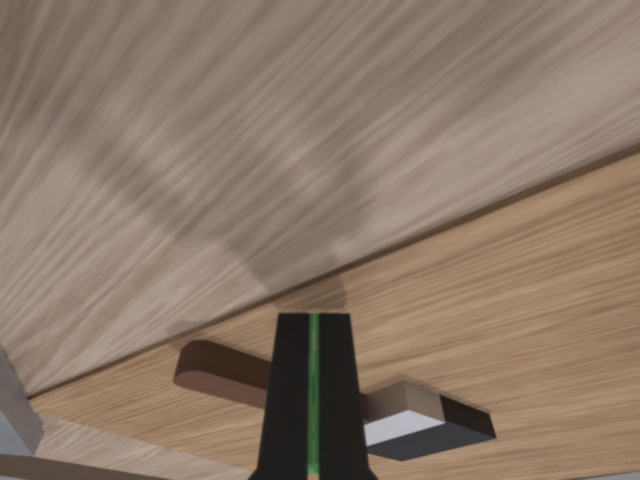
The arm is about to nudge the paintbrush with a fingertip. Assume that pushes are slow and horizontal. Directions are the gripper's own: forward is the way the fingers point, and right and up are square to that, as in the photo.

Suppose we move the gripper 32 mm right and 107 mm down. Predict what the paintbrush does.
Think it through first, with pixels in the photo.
The push goes from (314, 321) to (373, 426).
In the photo, it goes mostly down.
The center of mass is at (368, 417).
The push's line passes through the center of mass.
Pushing down, through the center of mass, slides it with almost no turn.
Answer: It slides along with almost no turn.

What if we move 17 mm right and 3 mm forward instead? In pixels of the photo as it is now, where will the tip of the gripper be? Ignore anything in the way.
(367, 314)

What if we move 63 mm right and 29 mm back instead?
(550, 417)

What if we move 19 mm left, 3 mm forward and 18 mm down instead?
(260, 339)
